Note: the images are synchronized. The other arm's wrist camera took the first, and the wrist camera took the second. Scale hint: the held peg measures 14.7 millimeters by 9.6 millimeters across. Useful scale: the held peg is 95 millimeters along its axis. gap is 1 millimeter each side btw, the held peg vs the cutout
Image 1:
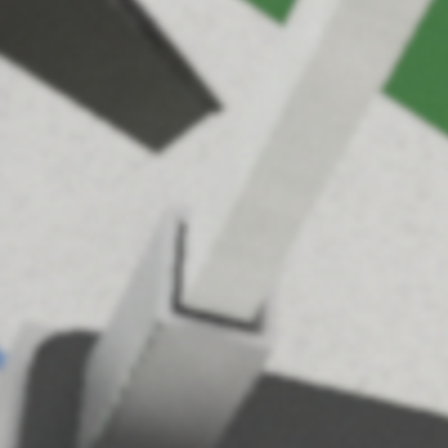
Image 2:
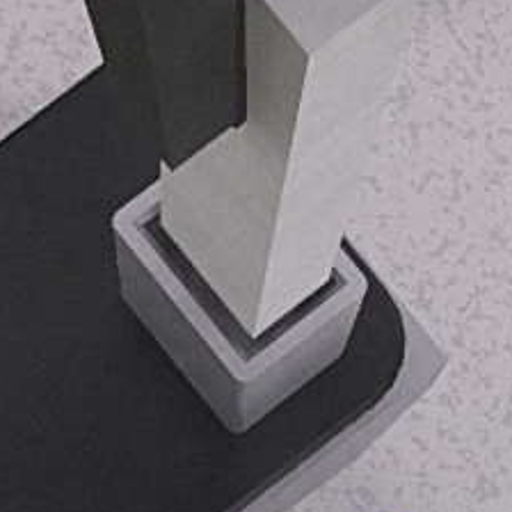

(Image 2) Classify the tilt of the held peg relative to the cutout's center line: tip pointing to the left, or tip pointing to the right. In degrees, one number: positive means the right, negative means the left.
0

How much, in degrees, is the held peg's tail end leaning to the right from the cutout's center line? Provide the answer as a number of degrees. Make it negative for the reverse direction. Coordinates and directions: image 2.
0

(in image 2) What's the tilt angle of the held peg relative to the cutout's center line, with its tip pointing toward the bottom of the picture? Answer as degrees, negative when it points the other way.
0

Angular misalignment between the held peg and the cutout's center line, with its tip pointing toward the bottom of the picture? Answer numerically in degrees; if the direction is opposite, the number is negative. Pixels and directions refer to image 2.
0

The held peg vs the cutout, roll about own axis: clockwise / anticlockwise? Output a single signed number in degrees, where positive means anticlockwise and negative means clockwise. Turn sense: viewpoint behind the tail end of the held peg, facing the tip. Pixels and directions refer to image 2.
0
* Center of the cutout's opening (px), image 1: (220, 274)
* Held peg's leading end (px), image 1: (219, 271)
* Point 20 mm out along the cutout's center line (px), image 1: (273, 177)
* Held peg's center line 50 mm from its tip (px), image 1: (357, 9)
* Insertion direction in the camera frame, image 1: [-0.45, 0.66, 0.60]
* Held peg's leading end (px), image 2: (244, 252)
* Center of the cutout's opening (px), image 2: (240, 252)
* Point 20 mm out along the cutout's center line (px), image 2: (245, 205)
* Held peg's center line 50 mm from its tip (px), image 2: (265, 115)
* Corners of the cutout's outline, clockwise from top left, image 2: (142, 223), (233, 153), (337, 282), (246, 353)
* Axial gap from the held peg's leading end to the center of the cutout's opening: 0 mm
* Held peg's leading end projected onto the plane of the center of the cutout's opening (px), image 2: (244, 252)
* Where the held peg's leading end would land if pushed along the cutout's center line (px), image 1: (218, 272)

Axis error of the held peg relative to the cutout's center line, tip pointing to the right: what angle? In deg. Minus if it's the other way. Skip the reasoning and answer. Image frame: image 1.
0
